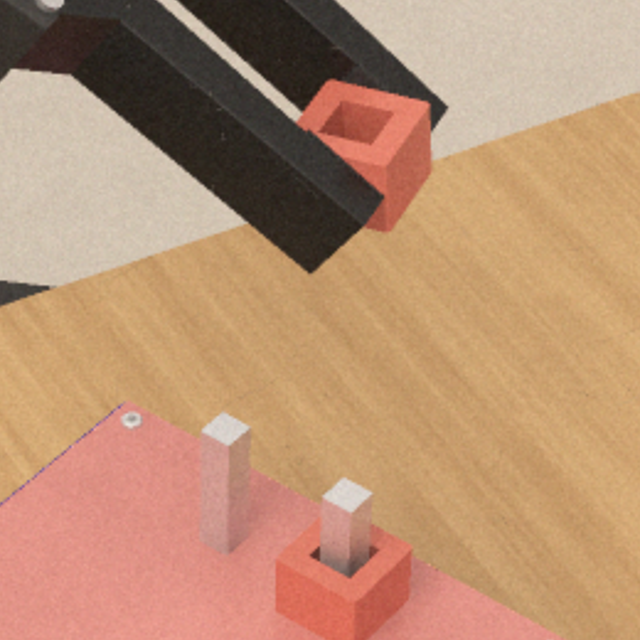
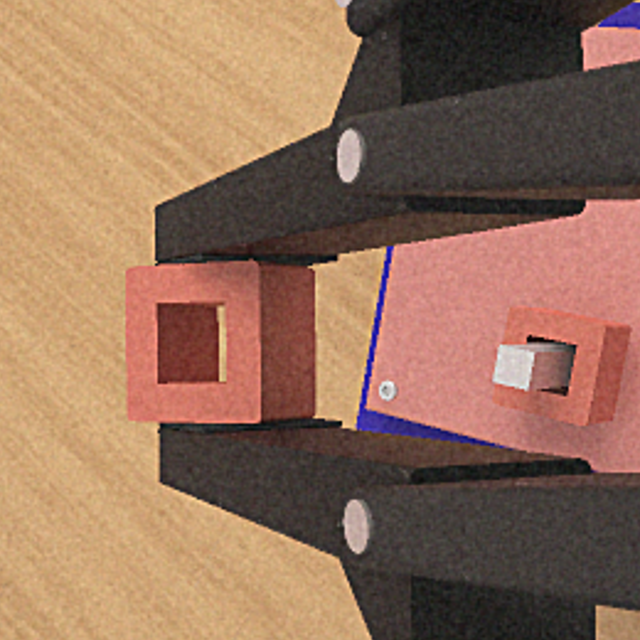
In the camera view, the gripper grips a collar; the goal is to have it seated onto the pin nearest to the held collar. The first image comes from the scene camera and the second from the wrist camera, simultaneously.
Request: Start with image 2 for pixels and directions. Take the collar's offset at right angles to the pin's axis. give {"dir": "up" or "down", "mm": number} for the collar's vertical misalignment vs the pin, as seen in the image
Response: {"dir": "up", "mm": 5}
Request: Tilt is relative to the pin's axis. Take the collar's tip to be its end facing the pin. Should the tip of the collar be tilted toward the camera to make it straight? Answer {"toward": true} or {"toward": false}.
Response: {"toward": true}
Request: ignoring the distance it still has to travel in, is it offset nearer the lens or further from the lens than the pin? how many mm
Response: further from the lens, 2 mm
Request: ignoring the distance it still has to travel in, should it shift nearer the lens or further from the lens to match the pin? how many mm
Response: nearer the lens, 2 mm
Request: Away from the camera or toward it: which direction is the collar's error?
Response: Away from the camera.
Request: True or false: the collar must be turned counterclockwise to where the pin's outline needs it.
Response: False
